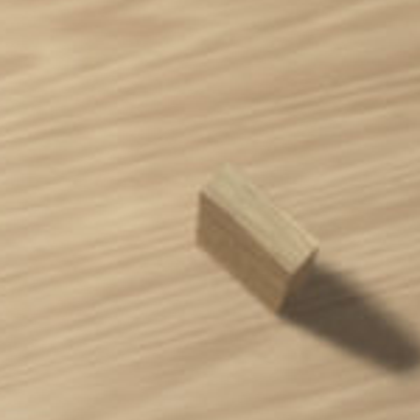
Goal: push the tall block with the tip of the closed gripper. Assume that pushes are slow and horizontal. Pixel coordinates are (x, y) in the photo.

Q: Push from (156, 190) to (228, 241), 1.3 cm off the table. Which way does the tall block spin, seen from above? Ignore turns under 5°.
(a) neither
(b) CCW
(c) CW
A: a

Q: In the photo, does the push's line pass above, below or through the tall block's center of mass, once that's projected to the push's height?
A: Through it

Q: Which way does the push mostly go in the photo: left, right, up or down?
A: right
